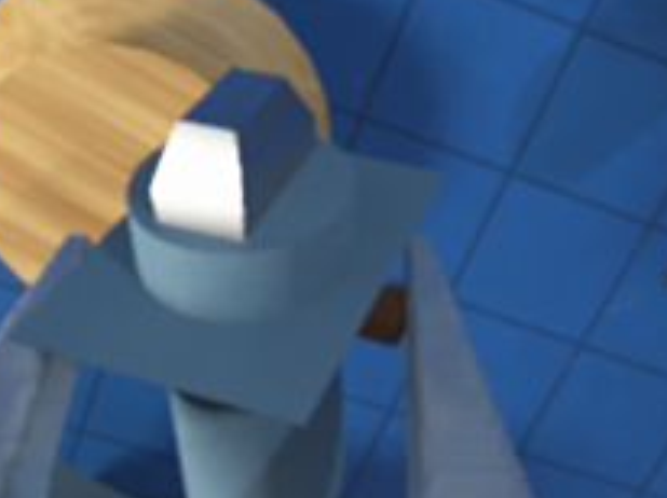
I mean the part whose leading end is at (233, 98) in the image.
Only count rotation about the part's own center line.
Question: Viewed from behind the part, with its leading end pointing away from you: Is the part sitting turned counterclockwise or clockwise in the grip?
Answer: counterclockwise

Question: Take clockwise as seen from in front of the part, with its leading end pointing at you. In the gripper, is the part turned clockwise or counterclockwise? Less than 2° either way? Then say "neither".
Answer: clockwise

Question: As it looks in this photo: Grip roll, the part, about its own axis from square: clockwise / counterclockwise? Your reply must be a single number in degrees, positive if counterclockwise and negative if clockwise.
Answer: -20
